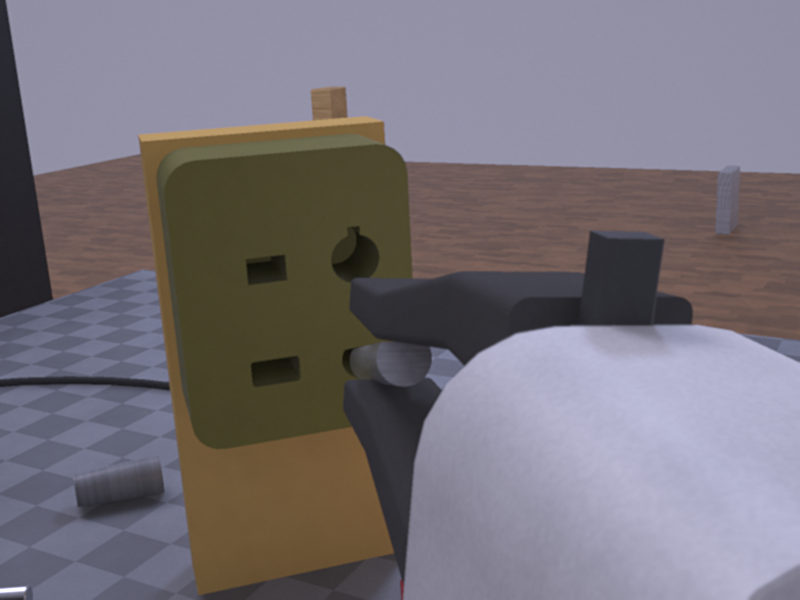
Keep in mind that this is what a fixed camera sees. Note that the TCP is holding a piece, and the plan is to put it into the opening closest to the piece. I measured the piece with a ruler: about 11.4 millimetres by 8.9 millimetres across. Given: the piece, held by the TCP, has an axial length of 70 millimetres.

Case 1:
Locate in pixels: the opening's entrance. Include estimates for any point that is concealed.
(361, 358)
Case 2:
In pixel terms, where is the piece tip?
(370, 361)
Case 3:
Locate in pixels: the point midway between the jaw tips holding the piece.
(392, 346)
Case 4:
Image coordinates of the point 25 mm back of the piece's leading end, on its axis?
(380, 360)
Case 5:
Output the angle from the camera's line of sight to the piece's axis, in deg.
6
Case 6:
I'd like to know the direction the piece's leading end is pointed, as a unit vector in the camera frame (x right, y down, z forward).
[-0.13, 0.07, 0.99]
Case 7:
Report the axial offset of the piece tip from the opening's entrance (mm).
11.3
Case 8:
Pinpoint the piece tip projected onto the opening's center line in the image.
(372, 370)
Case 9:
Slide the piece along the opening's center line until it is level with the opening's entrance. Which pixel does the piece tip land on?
(359, 348)
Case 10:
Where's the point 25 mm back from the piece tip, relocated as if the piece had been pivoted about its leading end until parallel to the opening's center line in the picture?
(397, 392)
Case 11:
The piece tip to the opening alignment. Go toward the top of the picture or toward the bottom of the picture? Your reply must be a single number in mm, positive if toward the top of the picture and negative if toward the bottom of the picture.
-3.0
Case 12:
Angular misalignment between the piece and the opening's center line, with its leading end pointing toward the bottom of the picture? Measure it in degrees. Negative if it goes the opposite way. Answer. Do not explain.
19
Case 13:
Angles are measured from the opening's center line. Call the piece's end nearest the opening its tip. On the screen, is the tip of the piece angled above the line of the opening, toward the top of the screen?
No
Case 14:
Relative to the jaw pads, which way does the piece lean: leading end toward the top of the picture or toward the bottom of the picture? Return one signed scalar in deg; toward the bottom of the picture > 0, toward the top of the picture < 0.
19
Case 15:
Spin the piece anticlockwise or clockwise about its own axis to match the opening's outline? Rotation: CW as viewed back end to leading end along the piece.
anticlockwise
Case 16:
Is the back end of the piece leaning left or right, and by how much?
Left, 9°
